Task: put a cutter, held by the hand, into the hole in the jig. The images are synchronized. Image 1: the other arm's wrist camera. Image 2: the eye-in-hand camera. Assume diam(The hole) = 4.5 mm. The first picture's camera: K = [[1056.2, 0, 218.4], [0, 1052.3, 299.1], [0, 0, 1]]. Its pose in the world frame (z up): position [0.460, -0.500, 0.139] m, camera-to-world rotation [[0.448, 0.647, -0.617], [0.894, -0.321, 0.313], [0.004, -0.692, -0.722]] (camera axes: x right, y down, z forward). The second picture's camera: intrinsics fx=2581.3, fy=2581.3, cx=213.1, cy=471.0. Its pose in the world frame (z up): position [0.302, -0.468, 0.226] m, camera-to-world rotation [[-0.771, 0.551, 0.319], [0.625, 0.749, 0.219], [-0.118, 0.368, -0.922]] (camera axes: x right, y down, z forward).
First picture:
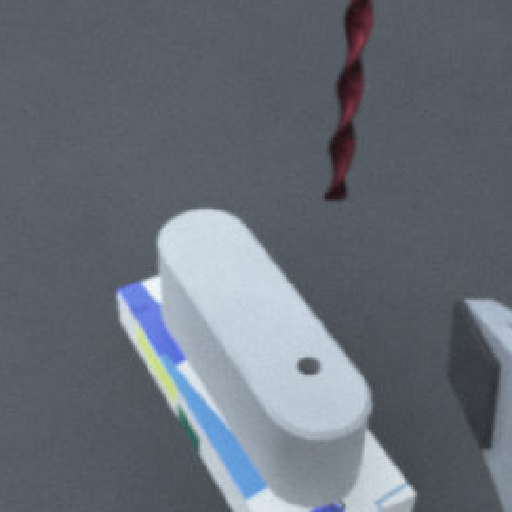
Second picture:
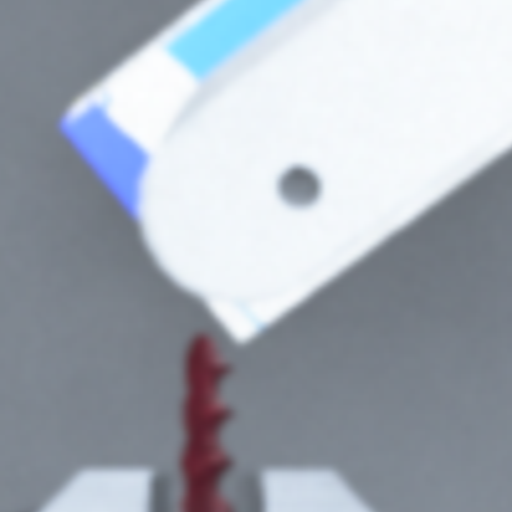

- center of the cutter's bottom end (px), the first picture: [335, 197]
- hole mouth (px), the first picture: [308, 366]
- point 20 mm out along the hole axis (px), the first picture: [316, 288]
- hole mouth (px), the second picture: [299, 187]
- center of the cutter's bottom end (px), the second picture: [208, 353]
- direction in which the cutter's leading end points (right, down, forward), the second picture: [0.00, -0.38, 0.93]
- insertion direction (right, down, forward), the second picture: [0.12, -0.37, 0.92]
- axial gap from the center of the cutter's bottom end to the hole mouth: 43.0 mm
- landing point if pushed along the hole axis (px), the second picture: [263, 203]
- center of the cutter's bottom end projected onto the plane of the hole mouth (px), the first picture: [315, 382]

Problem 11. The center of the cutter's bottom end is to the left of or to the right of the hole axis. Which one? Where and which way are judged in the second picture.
left

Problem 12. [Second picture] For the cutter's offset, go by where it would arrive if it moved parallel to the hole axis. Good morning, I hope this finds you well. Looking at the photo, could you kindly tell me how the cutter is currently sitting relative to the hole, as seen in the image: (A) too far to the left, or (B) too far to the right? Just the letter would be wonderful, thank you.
A

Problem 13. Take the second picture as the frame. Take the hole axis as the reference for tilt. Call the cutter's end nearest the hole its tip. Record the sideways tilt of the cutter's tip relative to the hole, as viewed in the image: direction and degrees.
Left, 7°

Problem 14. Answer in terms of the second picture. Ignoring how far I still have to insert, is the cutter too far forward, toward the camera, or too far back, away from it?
It's too far back.

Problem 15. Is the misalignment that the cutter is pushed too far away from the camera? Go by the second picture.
Yes

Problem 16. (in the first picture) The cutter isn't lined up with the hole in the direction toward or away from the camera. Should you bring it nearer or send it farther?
Farther

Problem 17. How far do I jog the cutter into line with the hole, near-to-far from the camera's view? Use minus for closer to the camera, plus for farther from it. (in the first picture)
+3.5 mm

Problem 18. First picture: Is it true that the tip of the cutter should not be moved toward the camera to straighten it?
Yes

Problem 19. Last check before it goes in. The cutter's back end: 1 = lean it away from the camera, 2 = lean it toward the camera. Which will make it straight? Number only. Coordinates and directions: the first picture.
2
